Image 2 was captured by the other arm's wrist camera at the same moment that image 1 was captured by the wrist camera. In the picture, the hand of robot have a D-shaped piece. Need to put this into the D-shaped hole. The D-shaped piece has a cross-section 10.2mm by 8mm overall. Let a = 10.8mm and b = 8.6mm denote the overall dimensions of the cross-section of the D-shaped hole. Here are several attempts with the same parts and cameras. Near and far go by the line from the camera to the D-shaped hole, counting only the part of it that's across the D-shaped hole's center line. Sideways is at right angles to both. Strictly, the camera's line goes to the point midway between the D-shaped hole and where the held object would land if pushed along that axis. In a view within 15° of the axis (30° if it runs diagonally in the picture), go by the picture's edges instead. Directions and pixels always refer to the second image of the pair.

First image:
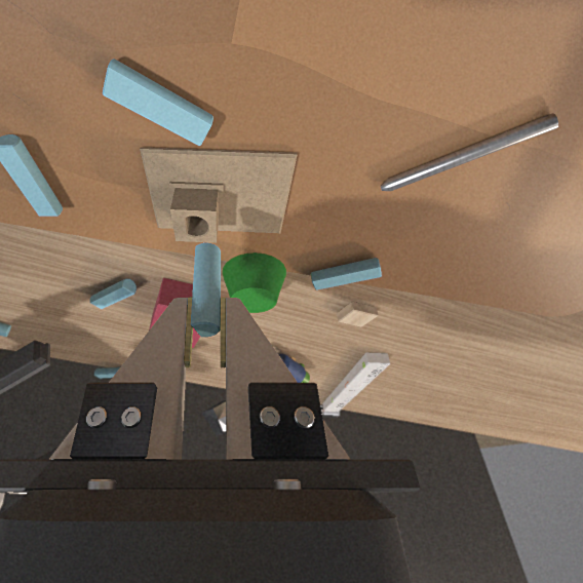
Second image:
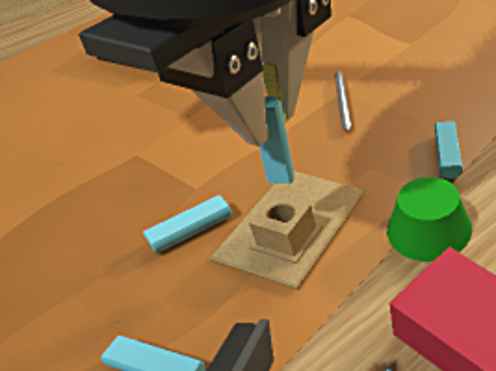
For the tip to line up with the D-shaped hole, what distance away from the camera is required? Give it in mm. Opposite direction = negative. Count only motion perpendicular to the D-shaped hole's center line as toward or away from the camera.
-5
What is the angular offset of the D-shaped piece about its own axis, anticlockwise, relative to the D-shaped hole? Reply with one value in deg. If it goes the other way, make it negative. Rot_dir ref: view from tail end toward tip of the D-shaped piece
17.1
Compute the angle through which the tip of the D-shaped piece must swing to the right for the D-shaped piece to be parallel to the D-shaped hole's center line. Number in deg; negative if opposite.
3.1
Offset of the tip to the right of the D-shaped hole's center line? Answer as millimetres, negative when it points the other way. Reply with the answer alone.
4
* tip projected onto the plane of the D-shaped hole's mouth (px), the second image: [287, 203]

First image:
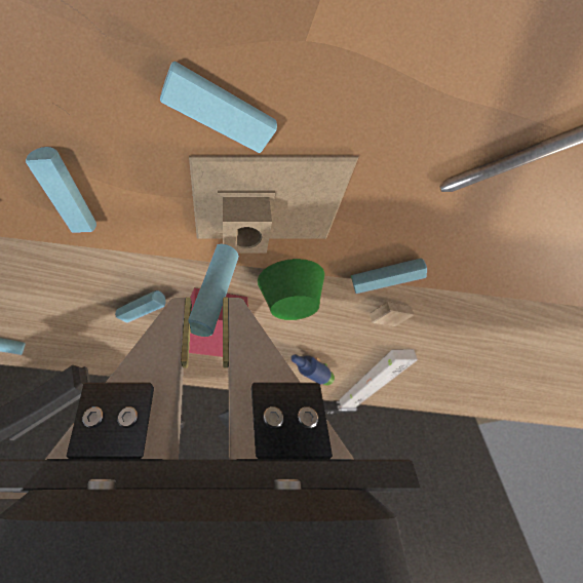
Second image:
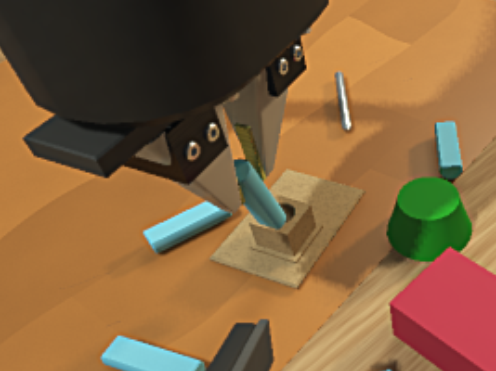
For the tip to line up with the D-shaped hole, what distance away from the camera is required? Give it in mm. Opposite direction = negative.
7
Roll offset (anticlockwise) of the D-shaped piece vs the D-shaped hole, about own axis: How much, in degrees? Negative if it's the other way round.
0.0
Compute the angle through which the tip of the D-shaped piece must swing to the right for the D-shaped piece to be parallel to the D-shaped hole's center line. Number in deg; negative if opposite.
-10.9
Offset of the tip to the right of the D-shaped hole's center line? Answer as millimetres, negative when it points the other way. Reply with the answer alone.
-3
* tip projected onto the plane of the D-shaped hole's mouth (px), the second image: [275, 229]

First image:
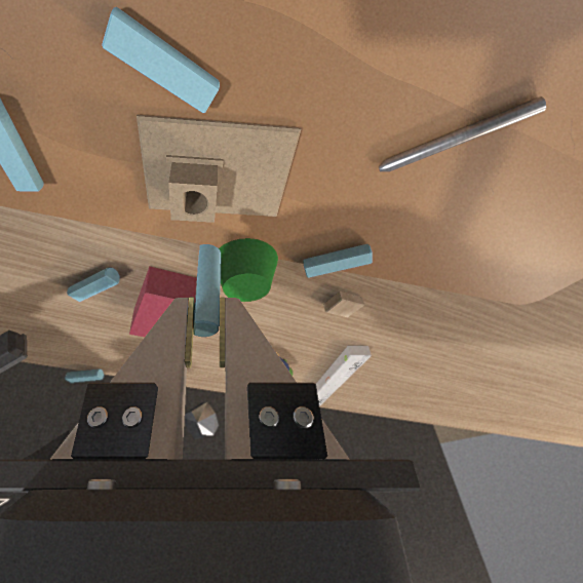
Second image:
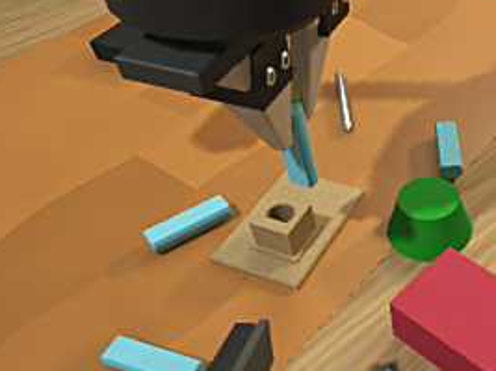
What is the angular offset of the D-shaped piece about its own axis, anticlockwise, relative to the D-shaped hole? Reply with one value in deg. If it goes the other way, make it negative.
-3.2
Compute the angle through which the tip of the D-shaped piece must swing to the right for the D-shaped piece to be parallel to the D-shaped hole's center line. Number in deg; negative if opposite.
-0.4
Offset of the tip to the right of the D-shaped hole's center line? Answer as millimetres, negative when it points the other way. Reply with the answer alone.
12
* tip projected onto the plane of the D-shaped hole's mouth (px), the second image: [311, 209]

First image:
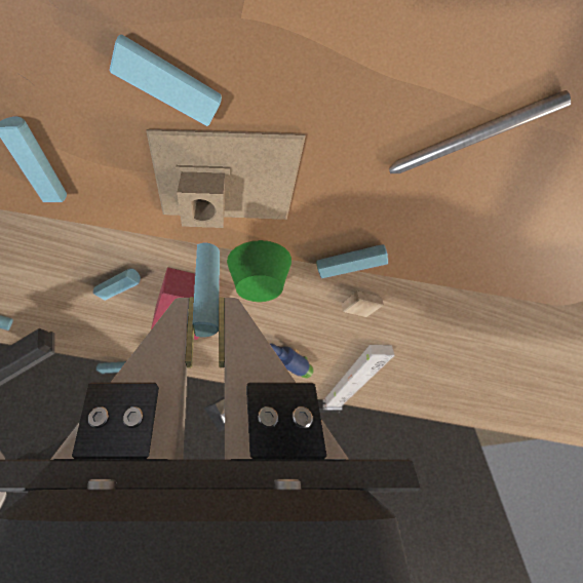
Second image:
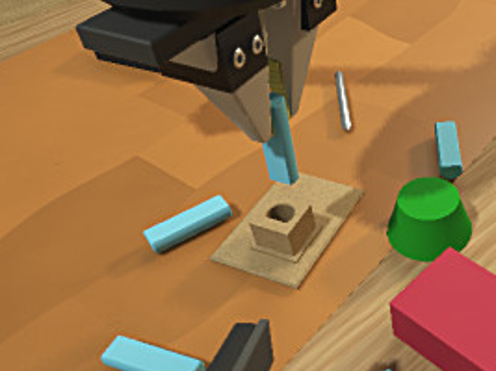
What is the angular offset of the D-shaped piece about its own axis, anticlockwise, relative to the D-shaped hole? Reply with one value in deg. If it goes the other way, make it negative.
0.0
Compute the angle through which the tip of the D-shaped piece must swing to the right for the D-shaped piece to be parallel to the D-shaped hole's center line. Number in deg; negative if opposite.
2.9
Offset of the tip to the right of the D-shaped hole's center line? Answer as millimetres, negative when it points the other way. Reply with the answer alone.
5
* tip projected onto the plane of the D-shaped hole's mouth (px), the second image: [293, 211]

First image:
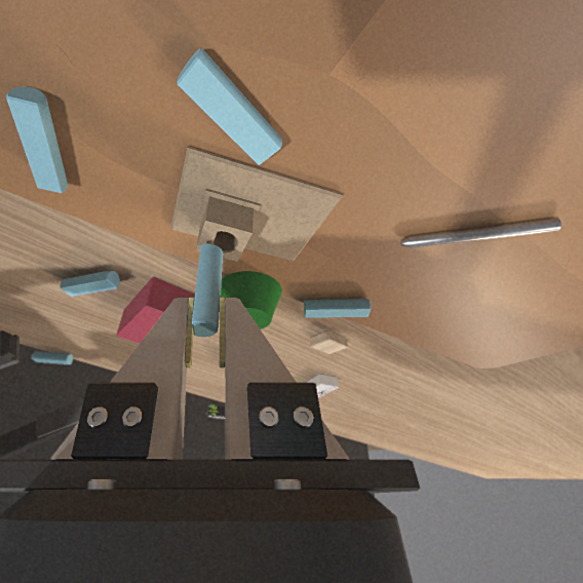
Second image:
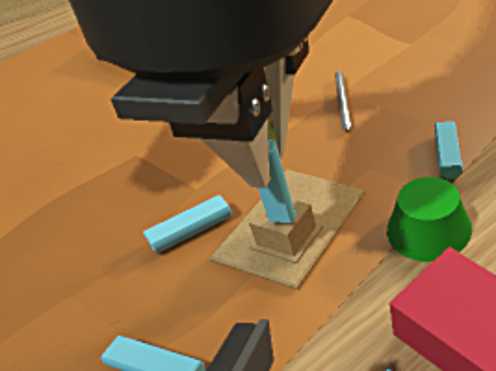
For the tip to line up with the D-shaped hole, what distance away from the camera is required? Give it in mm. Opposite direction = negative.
5
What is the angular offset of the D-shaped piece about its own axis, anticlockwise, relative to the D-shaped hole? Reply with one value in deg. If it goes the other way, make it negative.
15.6
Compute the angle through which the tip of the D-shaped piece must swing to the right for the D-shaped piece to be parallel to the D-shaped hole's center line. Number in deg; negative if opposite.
-0.4
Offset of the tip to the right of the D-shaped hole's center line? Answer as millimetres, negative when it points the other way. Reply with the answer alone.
0
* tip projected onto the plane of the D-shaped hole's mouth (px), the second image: [284, 222]

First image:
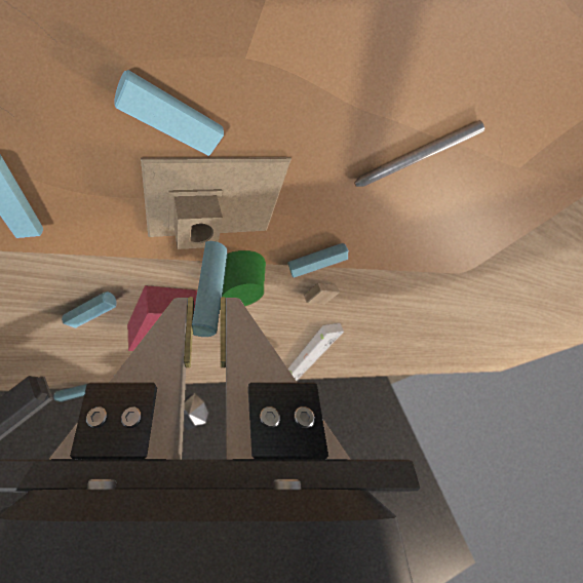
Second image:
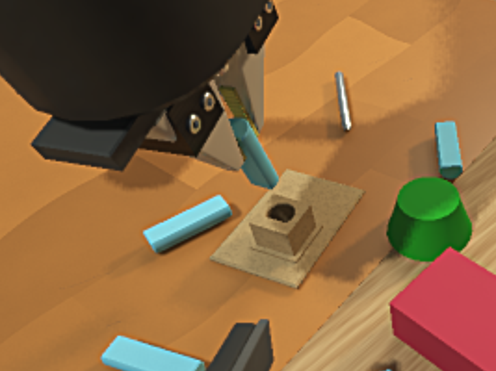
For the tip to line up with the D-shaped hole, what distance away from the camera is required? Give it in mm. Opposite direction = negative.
-6
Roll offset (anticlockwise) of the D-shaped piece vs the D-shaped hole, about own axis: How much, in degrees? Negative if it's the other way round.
2.9
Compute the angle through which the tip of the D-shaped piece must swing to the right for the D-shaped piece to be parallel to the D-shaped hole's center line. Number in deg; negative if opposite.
-8.0
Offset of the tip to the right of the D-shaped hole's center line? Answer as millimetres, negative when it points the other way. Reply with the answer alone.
-2
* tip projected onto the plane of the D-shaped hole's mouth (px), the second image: [272, 204]
